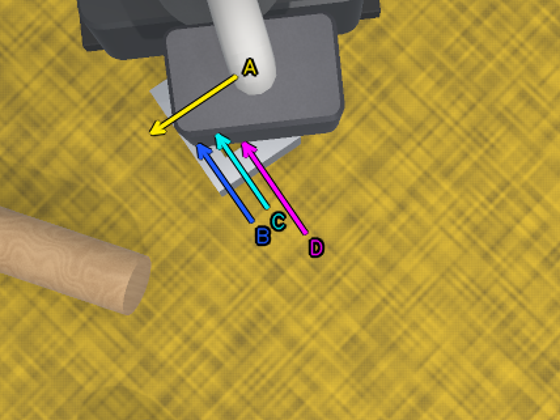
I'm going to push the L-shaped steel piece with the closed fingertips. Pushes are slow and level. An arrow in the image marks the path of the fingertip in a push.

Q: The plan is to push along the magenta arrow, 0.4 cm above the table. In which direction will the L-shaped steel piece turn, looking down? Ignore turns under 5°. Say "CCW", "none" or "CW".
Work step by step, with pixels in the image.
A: The push goes from (305, 232) to (244, 144).
In the image, it goes mostly up.
The center of mass is at (221, 142).
The push's line passes right of the center of mass.
Pushing up, right of the center of mass, turns it counterclockwise.
Answer: CCW
